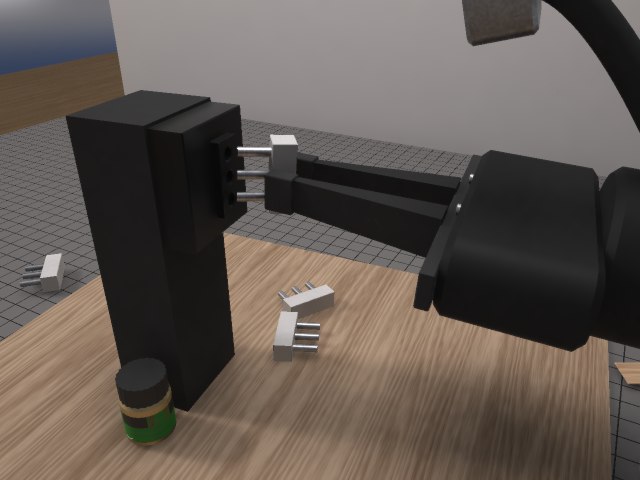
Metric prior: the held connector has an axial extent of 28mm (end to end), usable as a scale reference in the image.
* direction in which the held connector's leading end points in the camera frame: [-0.98, 0.02, -0.20]
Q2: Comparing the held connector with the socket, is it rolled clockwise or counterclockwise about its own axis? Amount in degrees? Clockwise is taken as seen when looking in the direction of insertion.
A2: counterclockwise, 1.6°
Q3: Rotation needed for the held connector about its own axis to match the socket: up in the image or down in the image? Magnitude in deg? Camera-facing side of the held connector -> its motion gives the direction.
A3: up, 1.6°
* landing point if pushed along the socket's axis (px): (230, 173)
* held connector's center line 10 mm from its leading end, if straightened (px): (255, 177)
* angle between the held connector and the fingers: 32.8°
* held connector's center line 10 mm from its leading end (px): (257, 174)
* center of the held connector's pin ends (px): (237, 174)
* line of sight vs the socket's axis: 60.6°
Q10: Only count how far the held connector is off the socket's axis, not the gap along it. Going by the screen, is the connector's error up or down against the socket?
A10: The error is up on the screen.
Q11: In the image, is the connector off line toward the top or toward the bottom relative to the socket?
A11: Toward the top
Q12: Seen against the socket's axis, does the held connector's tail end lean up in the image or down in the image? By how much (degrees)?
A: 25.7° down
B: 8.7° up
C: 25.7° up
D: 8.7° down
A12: B
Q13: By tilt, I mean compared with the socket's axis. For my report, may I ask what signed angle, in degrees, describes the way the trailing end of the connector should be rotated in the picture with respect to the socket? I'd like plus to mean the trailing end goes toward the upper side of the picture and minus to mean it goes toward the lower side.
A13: -8.7°
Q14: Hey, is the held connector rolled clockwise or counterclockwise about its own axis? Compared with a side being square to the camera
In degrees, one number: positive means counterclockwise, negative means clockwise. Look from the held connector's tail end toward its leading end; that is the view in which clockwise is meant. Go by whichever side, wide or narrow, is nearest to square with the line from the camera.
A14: +24.0
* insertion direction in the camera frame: [-0.93, -0.18, 0.33]
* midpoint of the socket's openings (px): (230, 176)
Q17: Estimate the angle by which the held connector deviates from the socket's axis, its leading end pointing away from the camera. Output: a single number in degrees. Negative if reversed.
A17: -32.1
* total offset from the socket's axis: 1.8 mm
